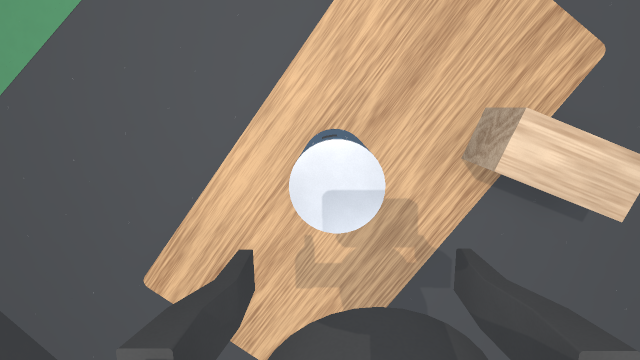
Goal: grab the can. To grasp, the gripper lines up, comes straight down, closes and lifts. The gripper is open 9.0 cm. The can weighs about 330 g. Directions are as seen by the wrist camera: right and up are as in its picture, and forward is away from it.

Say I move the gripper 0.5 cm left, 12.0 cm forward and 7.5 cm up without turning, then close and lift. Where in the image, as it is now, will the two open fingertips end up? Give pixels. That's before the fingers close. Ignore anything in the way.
(276, 136) and (390, 135)

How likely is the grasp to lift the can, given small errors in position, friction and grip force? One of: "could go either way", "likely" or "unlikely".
unlikely
